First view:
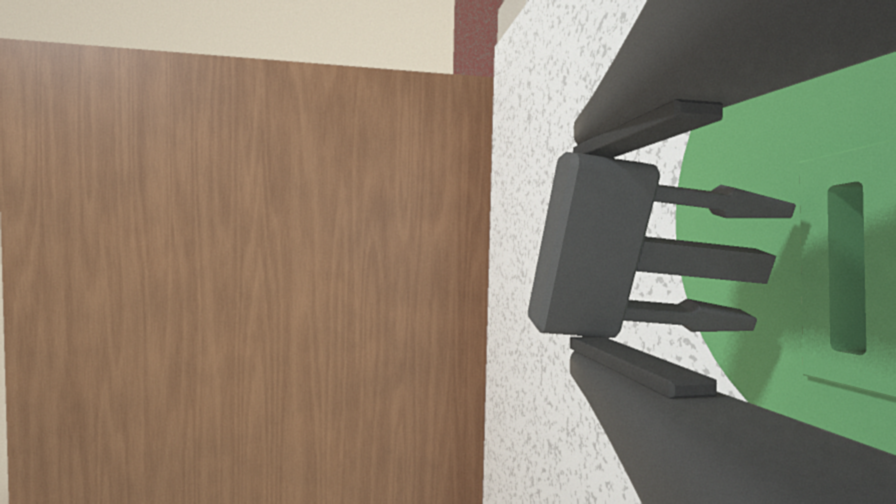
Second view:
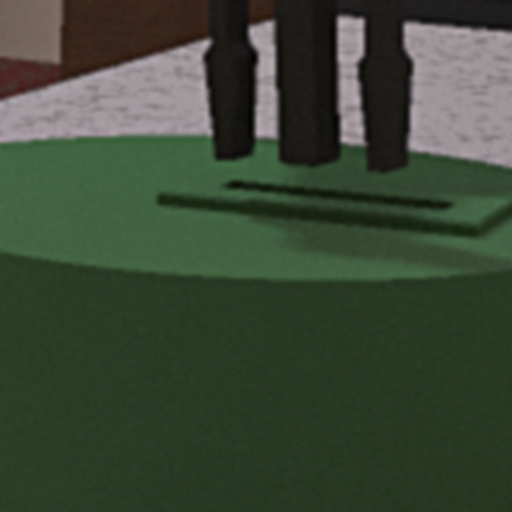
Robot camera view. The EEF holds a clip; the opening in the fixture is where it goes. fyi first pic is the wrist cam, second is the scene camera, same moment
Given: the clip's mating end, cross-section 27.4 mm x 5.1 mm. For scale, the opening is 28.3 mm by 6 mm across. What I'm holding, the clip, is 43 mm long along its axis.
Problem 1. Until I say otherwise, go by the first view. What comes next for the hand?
Tilt the clip's rear end 5 degrees toward the bottom of the picture, pivoting on its tip. Roll it 18 degrees anticlockwise, as seen from its rear end. Shift the clip 10.8 mm toward the viewer. Then guide it straight in.
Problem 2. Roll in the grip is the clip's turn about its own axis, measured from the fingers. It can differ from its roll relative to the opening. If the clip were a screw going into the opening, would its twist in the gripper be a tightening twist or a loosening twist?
It would be a tightening twist of 16 degrees.
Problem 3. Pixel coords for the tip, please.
(763, 266)
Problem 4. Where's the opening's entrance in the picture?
(846, 267)
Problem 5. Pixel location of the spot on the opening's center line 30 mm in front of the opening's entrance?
(684, 266)
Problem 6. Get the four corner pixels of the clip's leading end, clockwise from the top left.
(774, 198), (796, 203), (753, 331), (734, 320)
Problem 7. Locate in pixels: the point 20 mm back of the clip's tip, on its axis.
(666, 256)
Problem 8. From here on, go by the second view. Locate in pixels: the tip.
(310, 163)
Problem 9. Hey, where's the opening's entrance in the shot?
(337, 195)
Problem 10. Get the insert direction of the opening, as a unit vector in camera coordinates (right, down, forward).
[-0.04, 0.94, 0.34]
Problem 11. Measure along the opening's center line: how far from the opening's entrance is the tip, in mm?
5.4 mm
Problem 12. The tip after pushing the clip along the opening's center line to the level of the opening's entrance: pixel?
(307, 209)
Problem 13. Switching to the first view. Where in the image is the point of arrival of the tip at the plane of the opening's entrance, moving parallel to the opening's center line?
(788, 266)
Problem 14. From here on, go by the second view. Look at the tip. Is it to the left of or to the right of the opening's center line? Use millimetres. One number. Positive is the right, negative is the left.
-3.3
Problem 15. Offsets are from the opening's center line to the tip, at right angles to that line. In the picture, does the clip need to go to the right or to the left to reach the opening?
It needs to go to the right.
